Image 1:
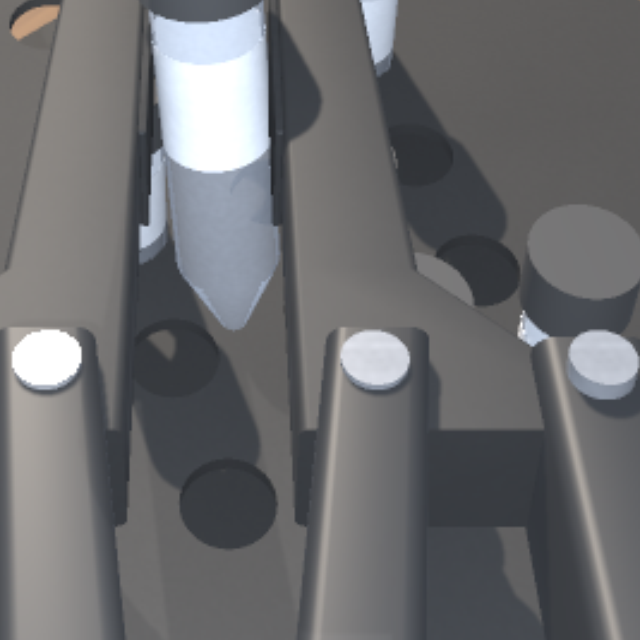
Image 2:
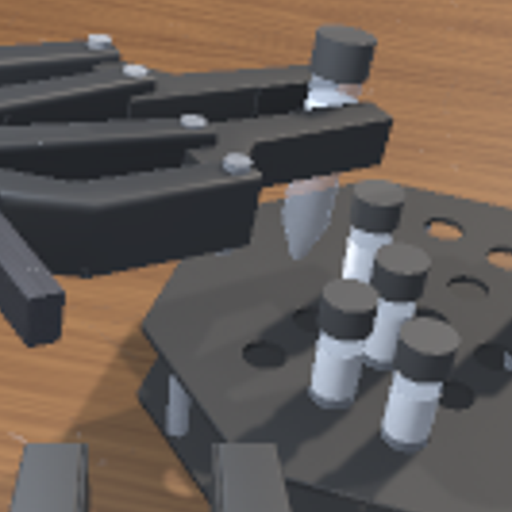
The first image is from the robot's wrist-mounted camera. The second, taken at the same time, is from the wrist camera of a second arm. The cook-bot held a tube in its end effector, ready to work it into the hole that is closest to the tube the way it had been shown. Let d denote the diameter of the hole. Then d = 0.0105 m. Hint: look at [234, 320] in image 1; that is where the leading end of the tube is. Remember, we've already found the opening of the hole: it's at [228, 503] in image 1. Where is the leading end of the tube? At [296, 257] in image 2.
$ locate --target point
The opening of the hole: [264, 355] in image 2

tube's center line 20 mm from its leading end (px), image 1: [220, 167]
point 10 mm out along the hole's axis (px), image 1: [229, 452]
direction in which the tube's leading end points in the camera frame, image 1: [0.07, 0.83, 0.55]
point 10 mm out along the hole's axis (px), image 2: [269, 320]
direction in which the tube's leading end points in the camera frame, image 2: [-0.13, 0.82, 0.56]
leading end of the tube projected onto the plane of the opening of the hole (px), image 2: [282, 350]
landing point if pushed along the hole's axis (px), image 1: [231, 463]
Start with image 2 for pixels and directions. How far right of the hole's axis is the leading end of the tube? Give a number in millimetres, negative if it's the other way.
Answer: 3.9
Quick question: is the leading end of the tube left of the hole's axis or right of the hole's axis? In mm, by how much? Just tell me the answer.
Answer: 3.9 mm right
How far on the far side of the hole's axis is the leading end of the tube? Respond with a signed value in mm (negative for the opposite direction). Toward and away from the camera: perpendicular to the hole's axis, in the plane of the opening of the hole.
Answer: 2.6
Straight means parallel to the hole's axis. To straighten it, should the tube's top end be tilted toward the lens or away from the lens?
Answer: Toward the lens, 8.2 degrees.
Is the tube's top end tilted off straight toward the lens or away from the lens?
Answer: Away from the lens, 8.2 degrees.
